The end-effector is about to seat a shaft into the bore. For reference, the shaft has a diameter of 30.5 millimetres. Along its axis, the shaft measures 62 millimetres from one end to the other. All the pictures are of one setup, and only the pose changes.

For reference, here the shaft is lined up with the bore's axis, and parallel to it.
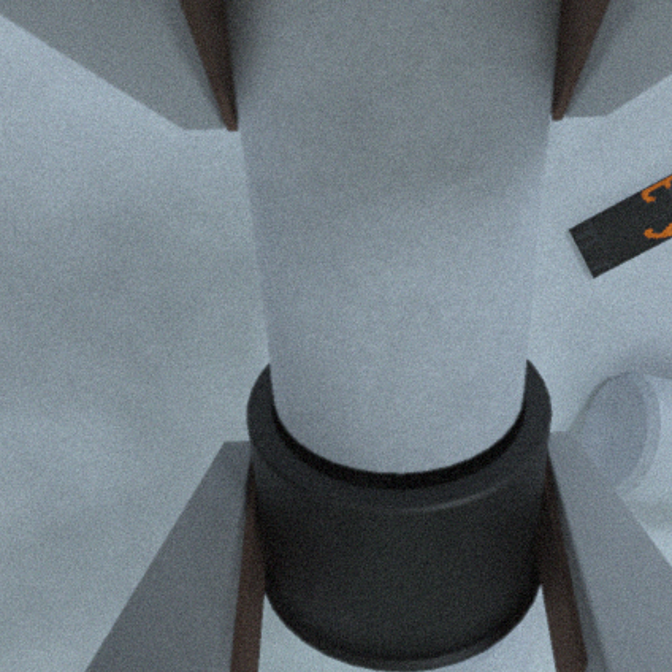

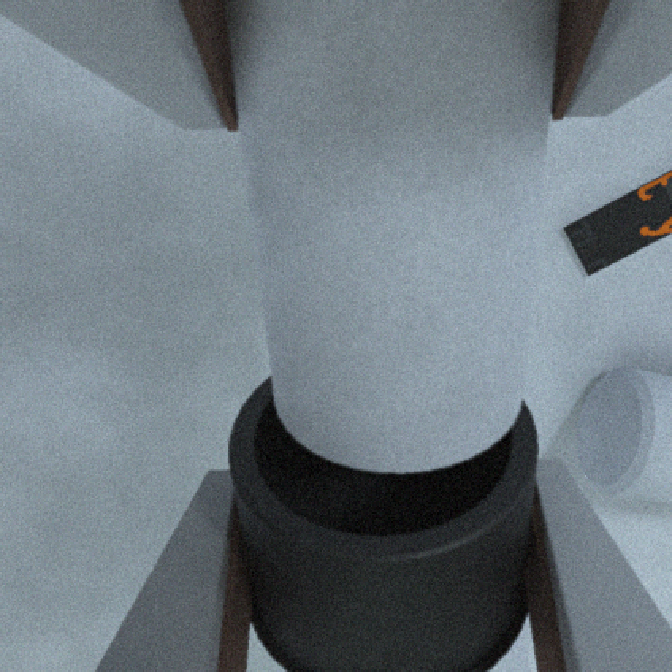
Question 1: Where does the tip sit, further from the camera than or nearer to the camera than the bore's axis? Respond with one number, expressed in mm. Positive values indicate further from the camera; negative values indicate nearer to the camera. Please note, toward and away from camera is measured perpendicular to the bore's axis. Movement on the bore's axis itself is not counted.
4.4
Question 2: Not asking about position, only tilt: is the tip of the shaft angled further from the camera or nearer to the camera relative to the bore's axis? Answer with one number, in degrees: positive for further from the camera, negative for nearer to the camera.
-3
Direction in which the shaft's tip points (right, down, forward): [0.03, 0.78, 0.63]
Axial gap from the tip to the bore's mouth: 1.9 mm

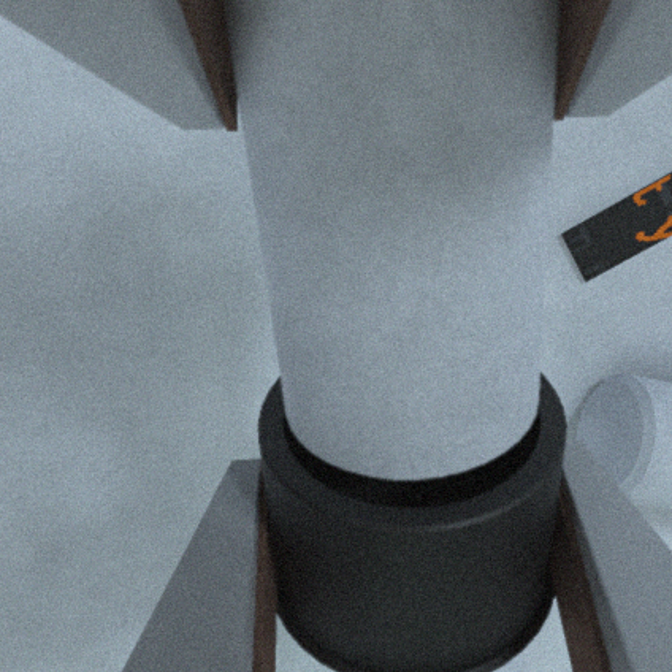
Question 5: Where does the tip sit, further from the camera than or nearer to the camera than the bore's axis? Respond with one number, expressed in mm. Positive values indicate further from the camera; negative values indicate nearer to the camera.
0.0
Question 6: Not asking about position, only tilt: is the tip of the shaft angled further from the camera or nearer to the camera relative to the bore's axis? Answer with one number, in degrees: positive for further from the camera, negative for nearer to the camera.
-3
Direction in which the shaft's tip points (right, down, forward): [0.06, 0.81, 0.59]
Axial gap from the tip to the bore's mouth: 1.0 mm

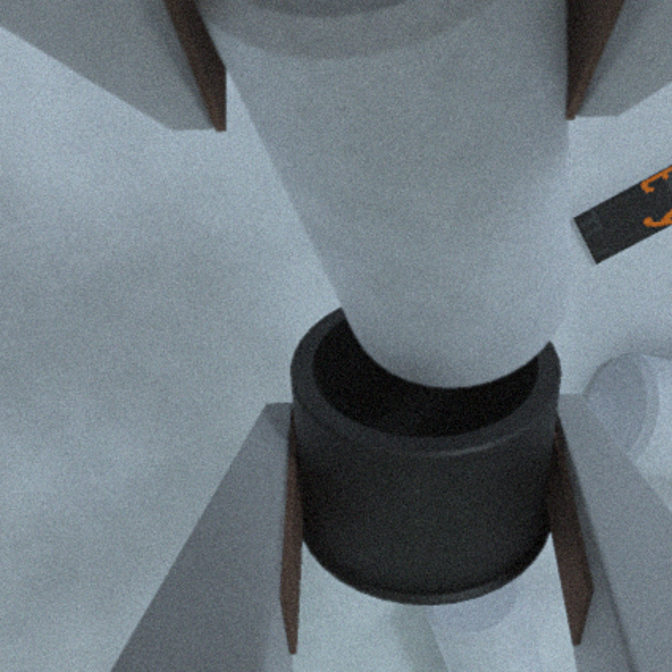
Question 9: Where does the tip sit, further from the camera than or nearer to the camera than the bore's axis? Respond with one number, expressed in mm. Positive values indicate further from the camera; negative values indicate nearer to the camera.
4.1
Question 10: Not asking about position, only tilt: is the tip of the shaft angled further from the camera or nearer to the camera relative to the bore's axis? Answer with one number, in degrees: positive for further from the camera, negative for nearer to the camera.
27
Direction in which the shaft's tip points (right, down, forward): [0.20, 0.41, 0.89]
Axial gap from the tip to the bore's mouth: 8.9 mm

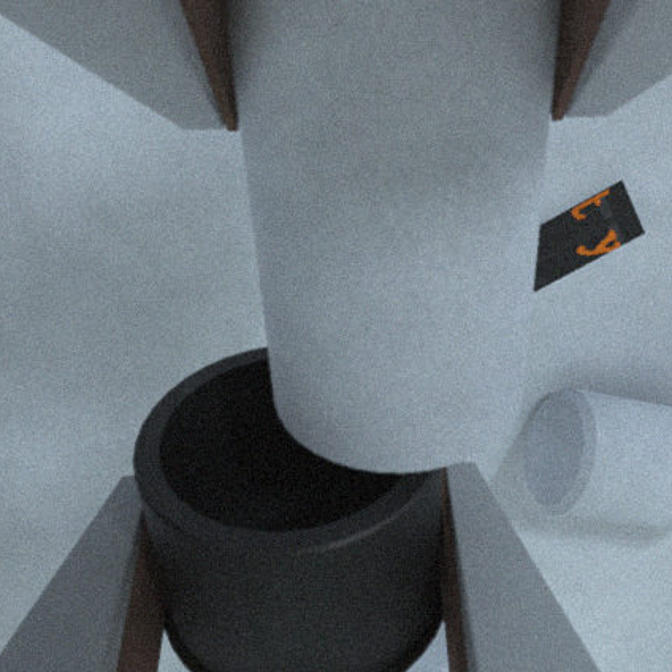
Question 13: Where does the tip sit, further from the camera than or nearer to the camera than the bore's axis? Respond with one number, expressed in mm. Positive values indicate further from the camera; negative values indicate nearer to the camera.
3.1
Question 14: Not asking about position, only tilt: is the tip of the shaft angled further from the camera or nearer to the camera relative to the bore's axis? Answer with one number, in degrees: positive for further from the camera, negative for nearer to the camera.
0
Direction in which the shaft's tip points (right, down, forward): [0.03, 0.78, 0.63]
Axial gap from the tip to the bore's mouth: 2.1 mm

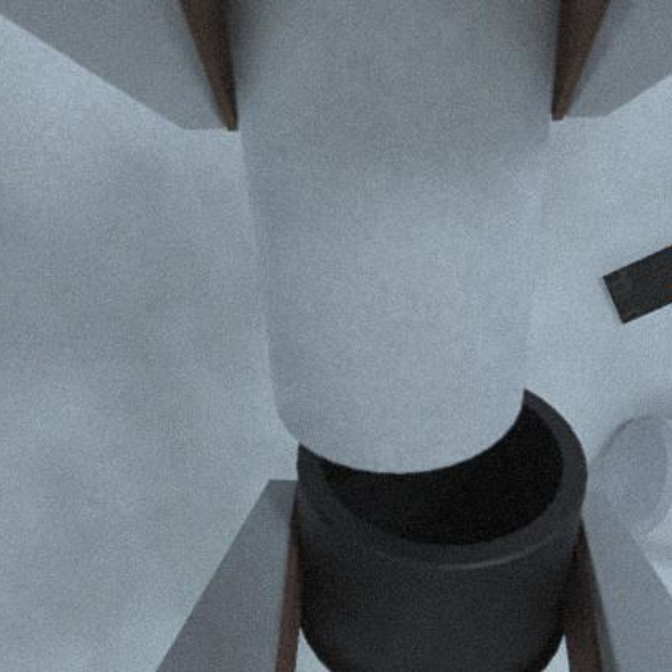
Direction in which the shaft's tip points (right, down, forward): [0.03, 0.78, 0.63]
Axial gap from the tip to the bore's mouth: 9.2 mm

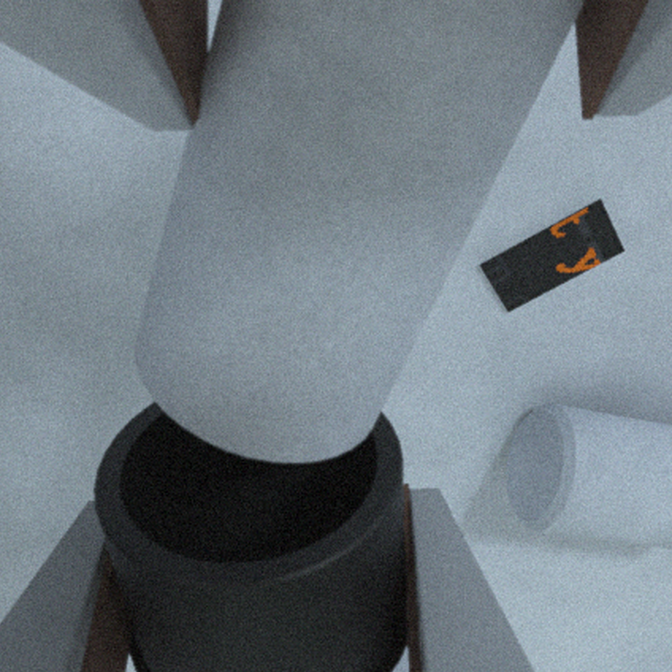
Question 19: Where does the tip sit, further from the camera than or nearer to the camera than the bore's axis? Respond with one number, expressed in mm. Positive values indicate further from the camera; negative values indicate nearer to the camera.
5.7
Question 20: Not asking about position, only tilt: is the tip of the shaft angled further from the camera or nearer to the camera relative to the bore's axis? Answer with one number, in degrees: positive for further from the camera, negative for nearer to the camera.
5
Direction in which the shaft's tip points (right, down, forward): [-0.35, 0.73, 0.60]
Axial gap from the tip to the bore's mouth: 8.0 mm

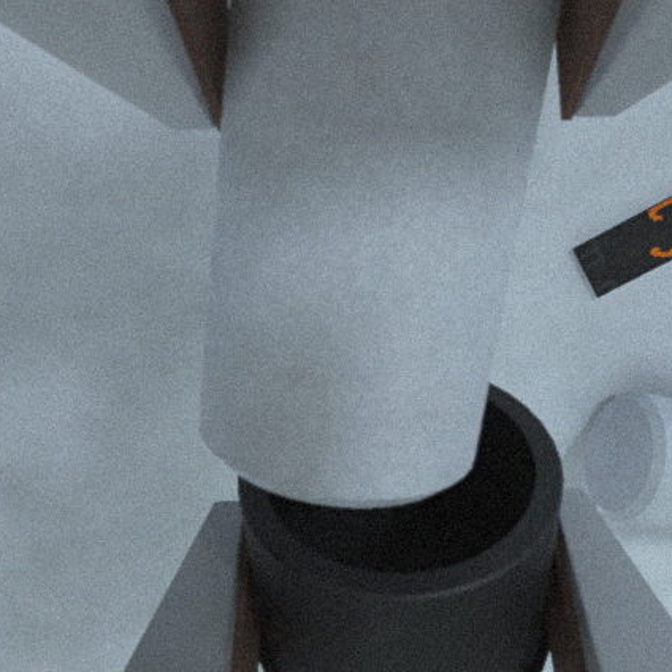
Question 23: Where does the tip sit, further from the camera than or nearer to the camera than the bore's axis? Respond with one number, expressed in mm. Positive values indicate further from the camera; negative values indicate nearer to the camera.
-2.2
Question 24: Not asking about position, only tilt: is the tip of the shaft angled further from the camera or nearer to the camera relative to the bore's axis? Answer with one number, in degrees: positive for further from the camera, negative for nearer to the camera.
-20
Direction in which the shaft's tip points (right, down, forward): [-0.14, 0.93, 0.35]
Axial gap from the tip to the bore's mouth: 5.1 mm
